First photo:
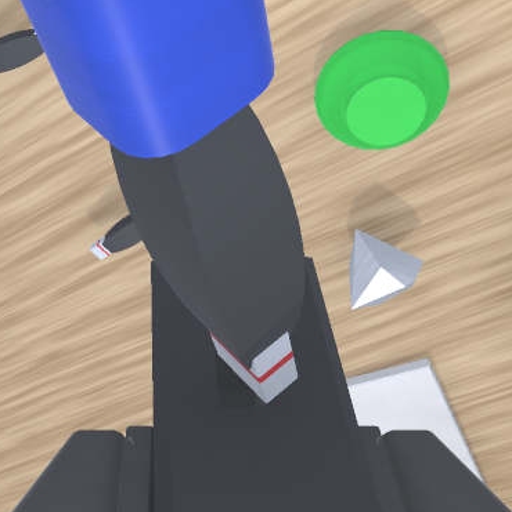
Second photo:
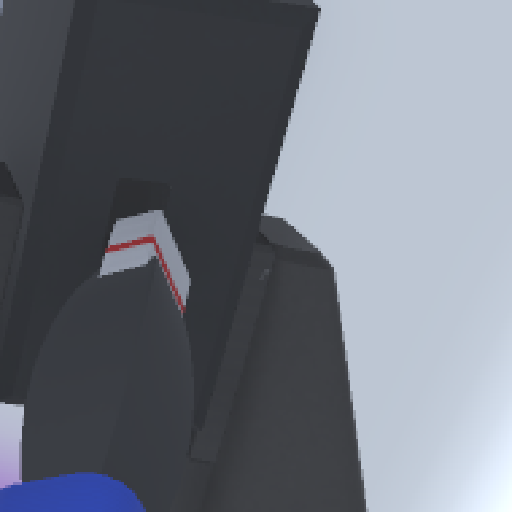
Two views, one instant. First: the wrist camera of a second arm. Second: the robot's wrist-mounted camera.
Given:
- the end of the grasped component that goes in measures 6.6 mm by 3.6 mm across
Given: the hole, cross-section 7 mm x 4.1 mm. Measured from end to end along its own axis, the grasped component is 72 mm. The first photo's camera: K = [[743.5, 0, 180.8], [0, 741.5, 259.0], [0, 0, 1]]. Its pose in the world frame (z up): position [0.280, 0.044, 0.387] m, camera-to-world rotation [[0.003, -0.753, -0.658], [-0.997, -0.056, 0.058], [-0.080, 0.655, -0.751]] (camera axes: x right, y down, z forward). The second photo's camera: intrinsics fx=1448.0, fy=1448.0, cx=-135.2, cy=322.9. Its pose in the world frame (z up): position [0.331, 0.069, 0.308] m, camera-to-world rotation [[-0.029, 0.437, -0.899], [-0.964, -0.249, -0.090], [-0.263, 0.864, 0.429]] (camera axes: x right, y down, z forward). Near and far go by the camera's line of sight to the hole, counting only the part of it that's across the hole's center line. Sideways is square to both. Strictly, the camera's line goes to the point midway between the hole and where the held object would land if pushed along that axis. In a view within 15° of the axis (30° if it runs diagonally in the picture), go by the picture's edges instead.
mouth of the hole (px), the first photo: (239, 375)
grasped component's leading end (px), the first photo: (257, 366)
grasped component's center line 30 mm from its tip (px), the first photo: (176, 109)
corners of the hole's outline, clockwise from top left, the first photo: (213, 347), (257, 346), (267, 406), (220, 408)
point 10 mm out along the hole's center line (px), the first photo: (246, 292)
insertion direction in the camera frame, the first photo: [-0.01, 0.77, 0.64]
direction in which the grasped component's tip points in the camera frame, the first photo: [0.23, 0.58, 0.79]
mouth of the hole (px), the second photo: (134, 224)
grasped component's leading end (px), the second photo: (153, 249)
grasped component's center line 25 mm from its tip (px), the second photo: (97, 462)
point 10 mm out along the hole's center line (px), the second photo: (155, 275)
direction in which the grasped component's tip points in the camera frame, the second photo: [0.29, -0.56, 0.77]
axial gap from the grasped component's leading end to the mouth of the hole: 2.3 mm
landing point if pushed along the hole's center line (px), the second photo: (148, 238)
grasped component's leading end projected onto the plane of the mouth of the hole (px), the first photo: (255, 383)
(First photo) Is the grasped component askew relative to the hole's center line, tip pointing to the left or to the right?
right
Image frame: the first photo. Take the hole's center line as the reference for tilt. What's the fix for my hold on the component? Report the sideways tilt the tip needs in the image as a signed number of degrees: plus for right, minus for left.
-11°
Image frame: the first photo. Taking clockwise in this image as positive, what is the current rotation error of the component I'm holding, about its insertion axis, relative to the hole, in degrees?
-33°
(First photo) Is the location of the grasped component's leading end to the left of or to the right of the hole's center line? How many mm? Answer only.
right, 1.5 mm
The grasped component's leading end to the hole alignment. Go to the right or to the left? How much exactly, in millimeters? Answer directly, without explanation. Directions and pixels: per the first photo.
left, 1.5 mm
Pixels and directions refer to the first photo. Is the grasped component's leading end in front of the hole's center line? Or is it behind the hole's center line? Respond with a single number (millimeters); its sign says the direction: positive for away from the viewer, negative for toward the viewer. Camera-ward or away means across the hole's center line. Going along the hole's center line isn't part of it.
-0.7
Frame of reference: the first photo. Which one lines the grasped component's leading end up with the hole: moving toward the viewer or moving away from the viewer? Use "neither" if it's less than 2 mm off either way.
neither
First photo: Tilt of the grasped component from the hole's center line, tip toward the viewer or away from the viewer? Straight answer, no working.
away
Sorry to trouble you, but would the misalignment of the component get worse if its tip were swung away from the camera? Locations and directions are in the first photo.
Yes
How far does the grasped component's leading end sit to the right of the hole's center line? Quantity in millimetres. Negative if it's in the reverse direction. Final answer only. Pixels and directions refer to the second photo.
0.6
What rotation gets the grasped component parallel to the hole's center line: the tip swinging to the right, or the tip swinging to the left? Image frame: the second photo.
left
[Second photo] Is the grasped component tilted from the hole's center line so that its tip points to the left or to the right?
right
